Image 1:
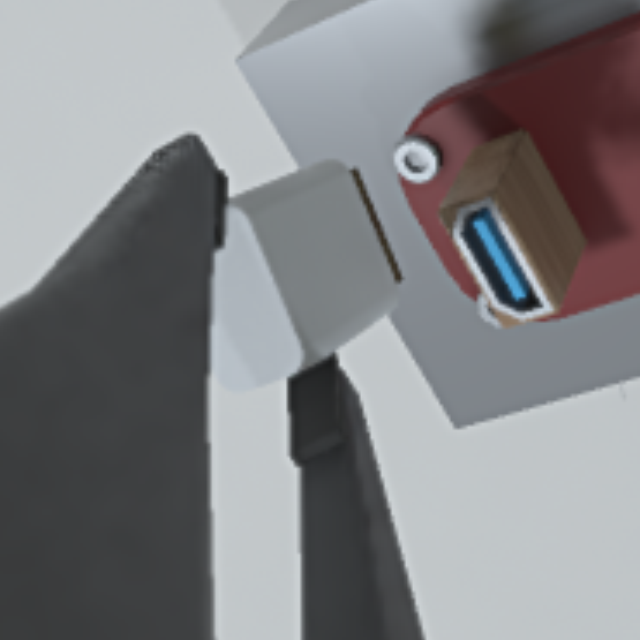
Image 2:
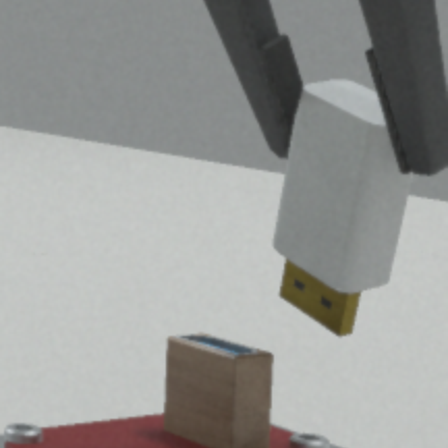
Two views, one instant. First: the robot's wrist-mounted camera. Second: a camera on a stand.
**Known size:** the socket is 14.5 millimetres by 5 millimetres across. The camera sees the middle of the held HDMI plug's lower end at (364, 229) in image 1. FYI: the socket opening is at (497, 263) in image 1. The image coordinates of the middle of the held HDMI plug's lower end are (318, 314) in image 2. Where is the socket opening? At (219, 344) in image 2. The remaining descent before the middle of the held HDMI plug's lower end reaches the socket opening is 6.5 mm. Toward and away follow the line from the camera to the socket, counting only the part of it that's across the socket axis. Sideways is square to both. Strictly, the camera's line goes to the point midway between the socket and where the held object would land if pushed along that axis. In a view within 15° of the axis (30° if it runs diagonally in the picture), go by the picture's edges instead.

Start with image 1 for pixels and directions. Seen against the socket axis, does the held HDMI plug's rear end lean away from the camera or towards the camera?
Towards

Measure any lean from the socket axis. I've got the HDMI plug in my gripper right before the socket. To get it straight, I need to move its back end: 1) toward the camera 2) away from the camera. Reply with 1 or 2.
2

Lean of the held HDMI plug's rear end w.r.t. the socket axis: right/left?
Left
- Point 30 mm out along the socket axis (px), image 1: (425, 411)
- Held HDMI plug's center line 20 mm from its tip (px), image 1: (299, 264)
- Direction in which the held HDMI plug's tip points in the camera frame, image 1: [0.40, -0.17, 0.90]
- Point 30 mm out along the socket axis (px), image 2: (226, 163)
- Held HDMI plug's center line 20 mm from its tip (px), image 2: (341, 202)
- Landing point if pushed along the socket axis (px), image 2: (316, 354)
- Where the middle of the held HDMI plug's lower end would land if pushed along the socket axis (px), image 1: (381, 202)

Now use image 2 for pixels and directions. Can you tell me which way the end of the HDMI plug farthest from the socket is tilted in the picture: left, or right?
Right

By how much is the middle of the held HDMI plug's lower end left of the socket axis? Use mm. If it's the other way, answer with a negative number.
-15.3

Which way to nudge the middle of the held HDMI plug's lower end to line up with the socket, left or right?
Left

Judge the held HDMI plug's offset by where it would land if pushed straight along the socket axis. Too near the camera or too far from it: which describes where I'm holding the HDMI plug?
Too near the camera.
